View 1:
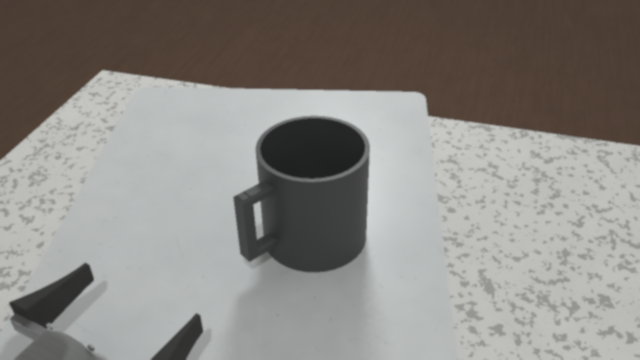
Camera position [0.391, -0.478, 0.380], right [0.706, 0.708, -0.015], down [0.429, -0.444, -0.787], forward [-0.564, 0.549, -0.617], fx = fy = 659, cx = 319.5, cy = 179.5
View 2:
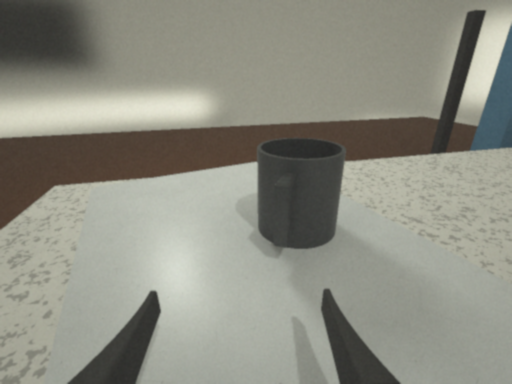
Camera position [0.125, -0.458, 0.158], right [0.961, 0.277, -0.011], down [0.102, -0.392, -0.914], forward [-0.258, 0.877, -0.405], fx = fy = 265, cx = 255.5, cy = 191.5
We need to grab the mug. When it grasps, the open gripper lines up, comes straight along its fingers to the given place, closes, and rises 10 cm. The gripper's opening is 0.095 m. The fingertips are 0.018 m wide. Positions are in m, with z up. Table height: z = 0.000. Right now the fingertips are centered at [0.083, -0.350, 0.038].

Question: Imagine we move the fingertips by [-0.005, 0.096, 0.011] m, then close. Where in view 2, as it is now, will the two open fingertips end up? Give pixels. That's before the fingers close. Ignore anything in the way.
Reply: [217, 208] and [324, 207]

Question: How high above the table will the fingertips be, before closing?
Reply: 0.050 m

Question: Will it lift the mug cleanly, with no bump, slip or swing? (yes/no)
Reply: yes

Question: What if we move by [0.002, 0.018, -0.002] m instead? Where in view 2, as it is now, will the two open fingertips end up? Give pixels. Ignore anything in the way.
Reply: [178, 282] and [326, 281]

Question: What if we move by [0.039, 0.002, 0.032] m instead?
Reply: [217, 266] and [406, 264]

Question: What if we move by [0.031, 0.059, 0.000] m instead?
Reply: [241, 250] and [368, 248]

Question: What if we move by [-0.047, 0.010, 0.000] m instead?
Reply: [107, 274] and [250, 272]

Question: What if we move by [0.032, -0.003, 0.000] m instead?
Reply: [208, 317] and [383, 315]

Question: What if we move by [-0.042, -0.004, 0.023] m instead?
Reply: [85, 262] and [250, 260]
